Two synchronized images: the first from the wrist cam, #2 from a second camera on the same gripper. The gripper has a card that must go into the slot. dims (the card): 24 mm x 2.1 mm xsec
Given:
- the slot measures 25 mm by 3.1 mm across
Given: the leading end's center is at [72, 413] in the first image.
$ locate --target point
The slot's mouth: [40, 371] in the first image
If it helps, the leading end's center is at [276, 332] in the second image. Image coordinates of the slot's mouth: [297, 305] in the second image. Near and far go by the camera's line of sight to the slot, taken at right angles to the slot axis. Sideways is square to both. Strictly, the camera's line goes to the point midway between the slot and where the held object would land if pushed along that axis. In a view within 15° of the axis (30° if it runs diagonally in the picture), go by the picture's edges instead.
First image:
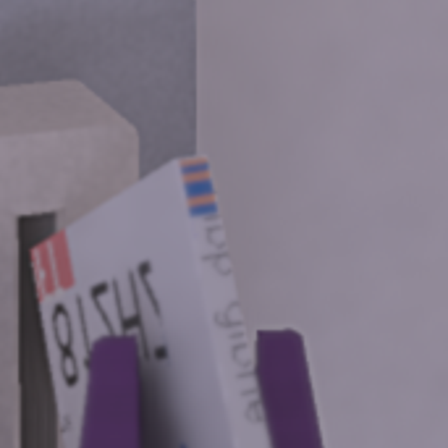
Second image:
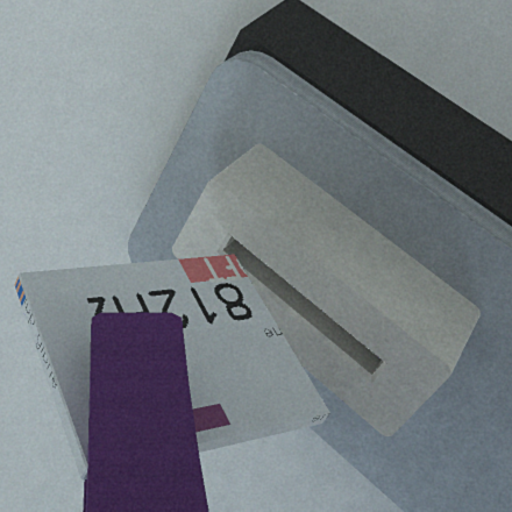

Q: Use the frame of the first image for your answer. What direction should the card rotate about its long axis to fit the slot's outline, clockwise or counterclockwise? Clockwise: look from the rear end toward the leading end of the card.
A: Clockwise
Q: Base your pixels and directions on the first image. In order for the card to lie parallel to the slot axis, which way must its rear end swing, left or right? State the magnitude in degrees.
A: 2° left
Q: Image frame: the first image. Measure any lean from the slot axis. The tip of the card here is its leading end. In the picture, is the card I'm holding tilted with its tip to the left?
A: Yes
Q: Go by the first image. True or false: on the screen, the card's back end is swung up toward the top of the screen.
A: True
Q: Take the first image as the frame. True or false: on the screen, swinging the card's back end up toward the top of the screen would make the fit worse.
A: True
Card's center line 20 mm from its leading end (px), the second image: [142, 352]
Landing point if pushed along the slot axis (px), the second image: [299, 303]
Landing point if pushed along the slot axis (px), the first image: [45, 372]
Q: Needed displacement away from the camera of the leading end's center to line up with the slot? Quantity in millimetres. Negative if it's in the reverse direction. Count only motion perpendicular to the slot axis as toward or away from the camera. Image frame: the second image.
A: 0.5
